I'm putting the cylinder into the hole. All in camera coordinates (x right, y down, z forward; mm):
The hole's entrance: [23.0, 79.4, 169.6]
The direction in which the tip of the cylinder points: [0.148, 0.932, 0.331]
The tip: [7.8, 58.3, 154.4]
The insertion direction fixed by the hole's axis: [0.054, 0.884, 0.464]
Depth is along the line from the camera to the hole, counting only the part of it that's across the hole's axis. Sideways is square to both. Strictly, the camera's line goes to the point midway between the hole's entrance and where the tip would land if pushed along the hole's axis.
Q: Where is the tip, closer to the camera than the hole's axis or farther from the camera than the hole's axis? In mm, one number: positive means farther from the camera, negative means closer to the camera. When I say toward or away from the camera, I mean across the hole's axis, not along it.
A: -4.6
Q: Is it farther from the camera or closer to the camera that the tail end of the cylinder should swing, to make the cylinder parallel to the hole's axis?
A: Closer
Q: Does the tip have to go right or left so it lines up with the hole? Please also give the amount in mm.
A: Right, 13.5 mm
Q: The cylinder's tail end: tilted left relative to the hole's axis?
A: Yes
